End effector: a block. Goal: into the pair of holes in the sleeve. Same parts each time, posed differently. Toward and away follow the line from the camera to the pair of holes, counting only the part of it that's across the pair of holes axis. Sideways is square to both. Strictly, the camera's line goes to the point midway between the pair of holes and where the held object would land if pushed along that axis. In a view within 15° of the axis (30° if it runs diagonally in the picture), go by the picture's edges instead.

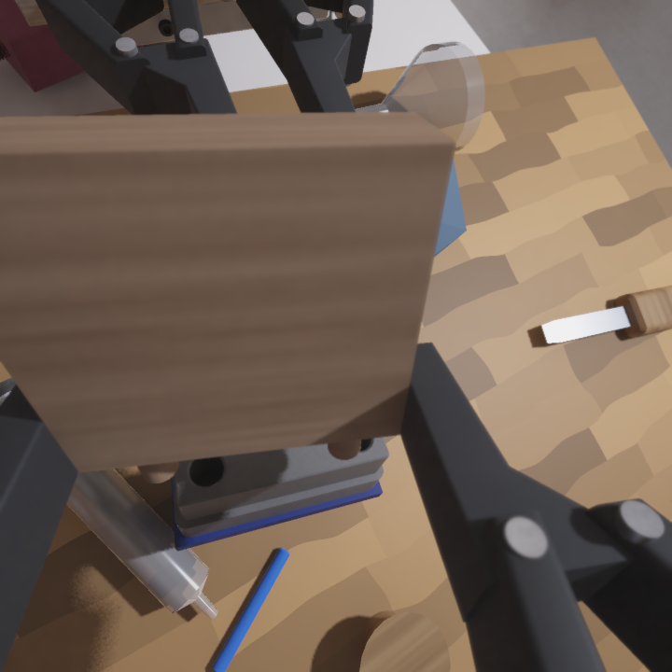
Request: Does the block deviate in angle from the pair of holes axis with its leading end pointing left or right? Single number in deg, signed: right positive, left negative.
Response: 10
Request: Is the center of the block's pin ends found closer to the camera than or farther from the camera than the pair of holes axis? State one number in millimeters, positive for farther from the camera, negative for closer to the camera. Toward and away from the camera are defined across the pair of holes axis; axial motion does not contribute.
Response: -7.2
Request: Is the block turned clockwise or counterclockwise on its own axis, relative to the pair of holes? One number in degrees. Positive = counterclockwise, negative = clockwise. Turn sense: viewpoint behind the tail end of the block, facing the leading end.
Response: -9
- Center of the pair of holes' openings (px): (286, 451)

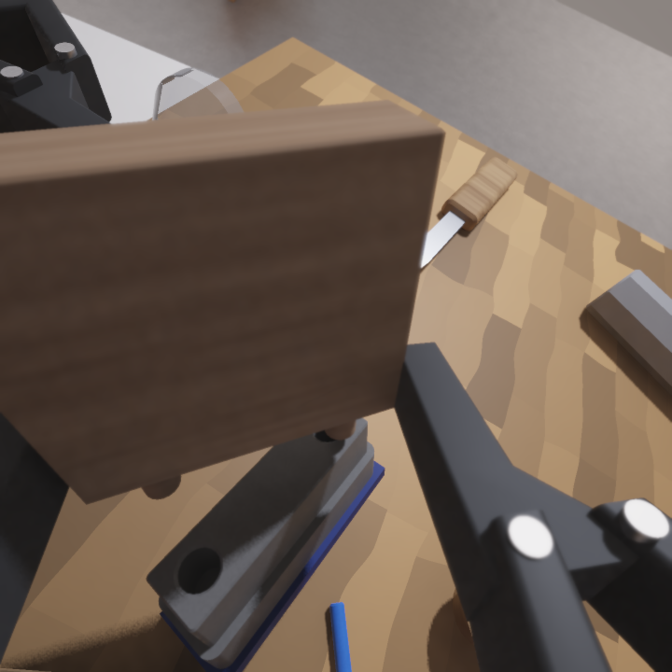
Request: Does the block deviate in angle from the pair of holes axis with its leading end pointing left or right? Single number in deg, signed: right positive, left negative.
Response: -3
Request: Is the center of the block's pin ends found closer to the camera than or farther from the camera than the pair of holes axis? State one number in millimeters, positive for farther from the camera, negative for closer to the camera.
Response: 7.1
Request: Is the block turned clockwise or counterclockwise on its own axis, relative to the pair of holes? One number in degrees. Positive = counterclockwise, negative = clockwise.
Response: -31
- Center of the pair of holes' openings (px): (271, 488)

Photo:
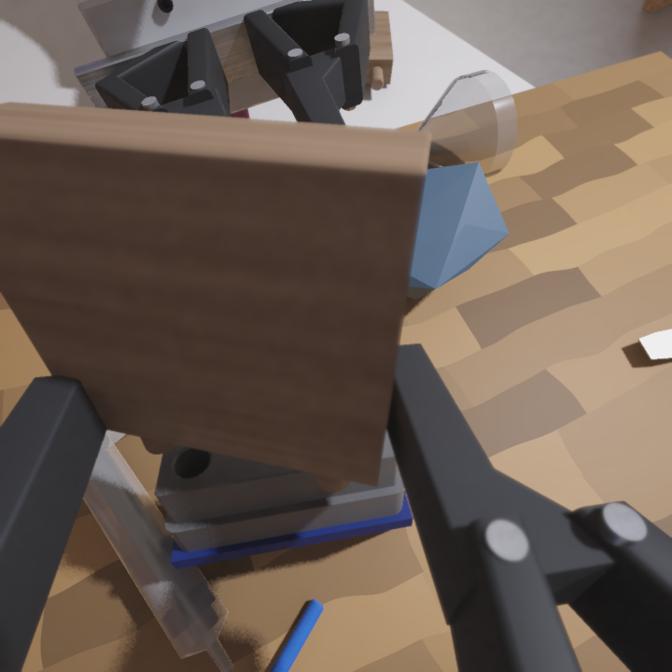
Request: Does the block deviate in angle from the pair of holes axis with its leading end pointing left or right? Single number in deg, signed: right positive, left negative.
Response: -4
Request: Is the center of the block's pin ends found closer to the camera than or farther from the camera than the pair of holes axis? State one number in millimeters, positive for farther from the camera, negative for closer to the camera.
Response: -2.2
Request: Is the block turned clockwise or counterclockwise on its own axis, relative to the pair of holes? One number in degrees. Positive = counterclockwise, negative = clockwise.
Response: -21
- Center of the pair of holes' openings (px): (277, 446)

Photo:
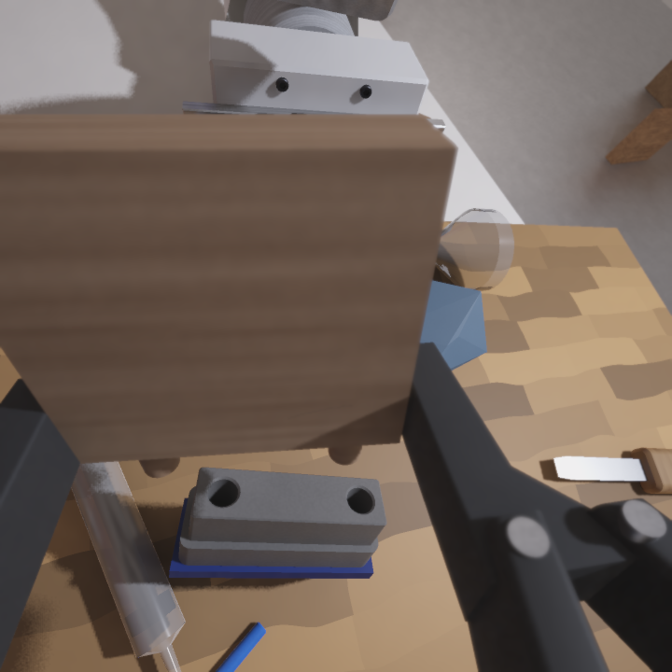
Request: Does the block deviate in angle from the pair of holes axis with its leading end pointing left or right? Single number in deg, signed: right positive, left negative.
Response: 14
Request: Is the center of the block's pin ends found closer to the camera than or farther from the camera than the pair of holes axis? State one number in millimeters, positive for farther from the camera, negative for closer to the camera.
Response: -11.0
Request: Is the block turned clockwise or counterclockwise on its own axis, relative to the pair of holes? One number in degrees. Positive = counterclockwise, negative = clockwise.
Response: 0
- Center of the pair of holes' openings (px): (294, 495)

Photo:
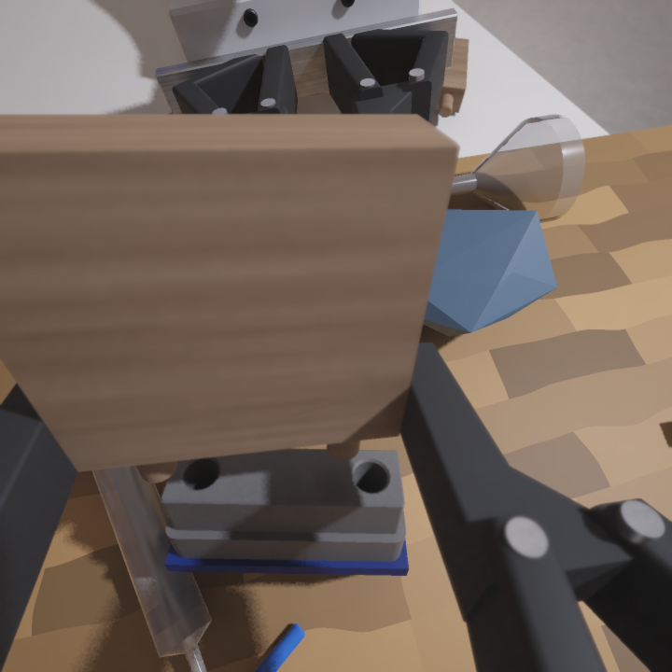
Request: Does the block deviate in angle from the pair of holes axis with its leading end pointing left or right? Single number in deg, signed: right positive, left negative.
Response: 0
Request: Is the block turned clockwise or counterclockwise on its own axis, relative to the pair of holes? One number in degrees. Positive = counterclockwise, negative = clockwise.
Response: 9
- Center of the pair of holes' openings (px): (285, 474)

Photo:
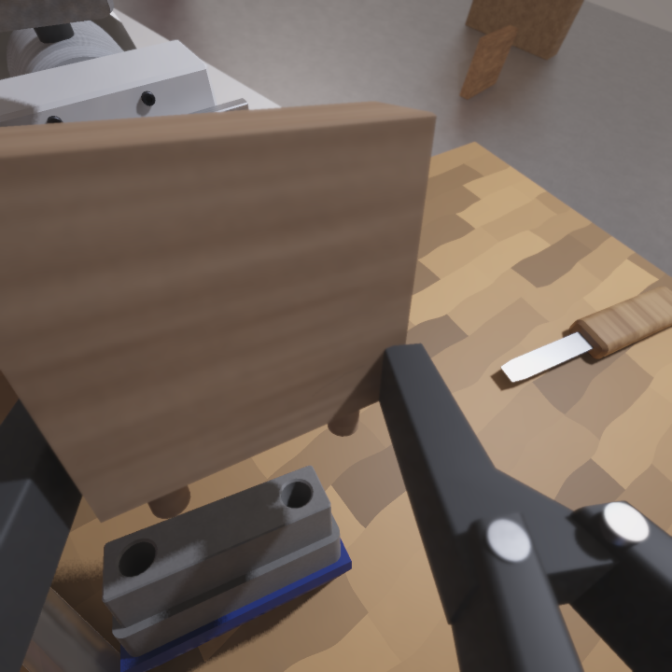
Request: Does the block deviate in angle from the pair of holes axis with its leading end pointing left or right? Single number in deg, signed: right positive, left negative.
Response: -1
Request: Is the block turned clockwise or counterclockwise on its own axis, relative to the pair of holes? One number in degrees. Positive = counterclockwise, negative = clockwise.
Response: 6
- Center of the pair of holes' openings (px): (221, 523)

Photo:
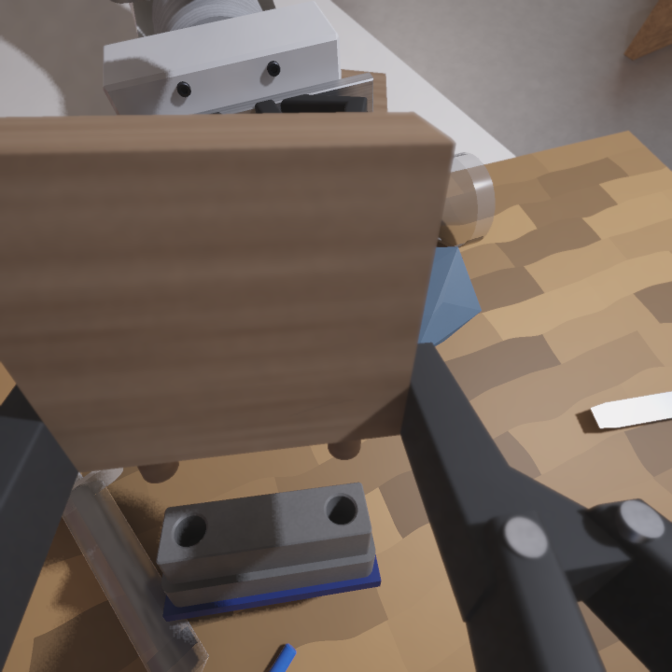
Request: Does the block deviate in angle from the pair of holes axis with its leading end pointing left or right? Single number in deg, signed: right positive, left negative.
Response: 0
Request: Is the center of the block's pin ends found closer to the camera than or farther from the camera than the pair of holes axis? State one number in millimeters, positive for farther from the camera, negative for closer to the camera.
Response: 0.0
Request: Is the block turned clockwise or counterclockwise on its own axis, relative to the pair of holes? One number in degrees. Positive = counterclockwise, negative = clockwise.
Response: 0
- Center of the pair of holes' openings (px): (267, 519)

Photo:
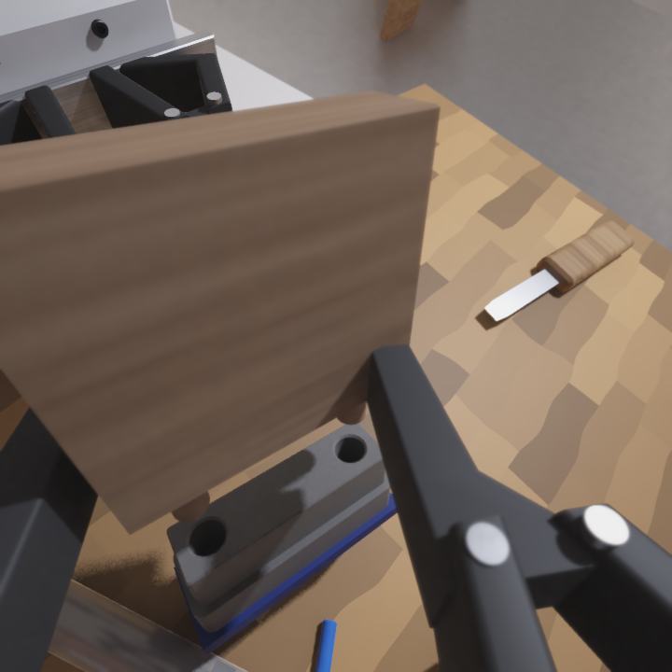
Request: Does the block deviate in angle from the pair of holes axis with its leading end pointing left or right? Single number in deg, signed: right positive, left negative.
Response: 0
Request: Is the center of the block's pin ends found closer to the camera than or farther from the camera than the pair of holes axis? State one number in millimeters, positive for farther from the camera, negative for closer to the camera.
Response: -0.2
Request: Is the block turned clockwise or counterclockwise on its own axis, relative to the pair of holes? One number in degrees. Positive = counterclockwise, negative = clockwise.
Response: 0
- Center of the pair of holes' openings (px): (284, 488)
